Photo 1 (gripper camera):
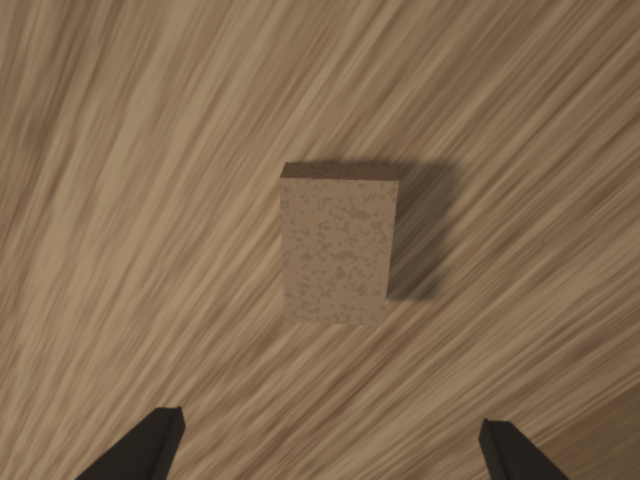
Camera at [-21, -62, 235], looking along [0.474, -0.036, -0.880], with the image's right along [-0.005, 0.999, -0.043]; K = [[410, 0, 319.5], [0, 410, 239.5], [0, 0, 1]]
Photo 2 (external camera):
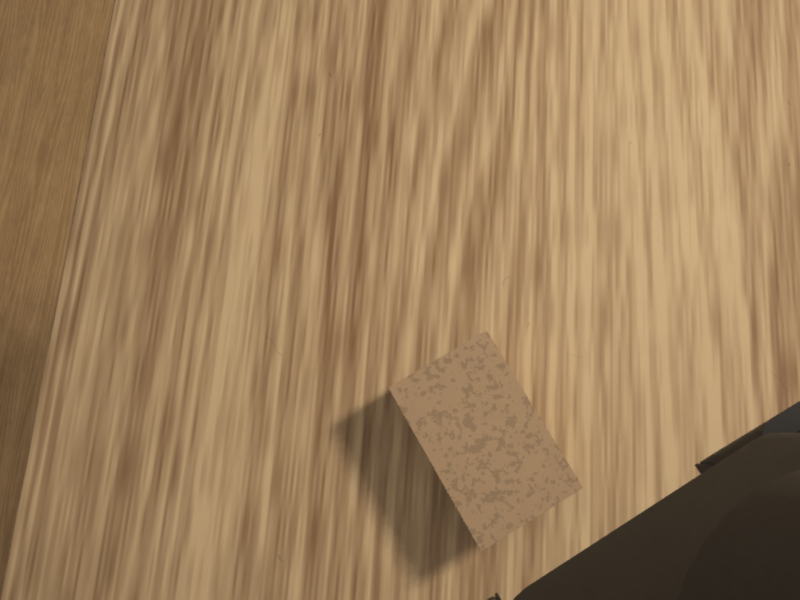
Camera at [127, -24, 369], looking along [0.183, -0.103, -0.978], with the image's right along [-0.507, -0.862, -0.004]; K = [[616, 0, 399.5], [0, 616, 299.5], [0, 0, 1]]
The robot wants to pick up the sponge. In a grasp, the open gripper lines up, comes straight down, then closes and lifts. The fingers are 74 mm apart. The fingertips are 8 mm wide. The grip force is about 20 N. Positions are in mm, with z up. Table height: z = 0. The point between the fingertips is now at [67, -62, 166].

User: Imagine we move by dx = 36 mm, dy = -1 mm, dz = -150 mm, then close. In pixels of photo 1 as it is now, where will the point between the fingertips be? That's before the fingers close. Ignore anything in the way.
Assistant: [332, 250]

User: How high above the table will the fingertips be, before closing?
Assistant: 16 mm

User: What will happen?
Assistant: It's held firmly, and lifts cleanly.
